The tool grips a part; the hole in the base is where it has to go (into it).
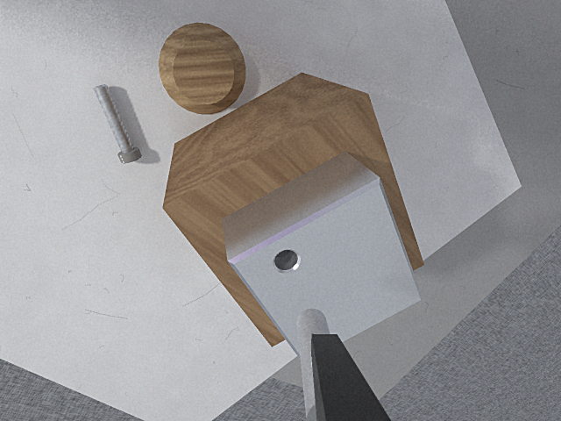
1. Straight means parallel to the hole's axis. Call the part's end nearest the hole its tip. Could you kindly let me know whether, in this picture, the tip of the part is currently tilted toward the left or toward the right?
The tip is tilted toward the right.
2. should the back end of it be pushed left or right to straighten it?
right
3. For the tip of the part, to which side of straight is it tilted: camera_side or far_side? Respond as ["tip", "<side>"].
["tip", "far_side"]
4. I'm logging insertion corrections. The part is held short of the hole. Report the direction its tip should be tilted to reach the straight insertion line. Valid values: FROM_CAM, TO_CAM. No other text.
TO_CAM
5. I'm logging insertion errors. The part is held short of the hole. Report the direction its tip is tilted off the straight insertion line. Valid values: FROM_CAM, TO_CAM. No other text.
FROM_CAM
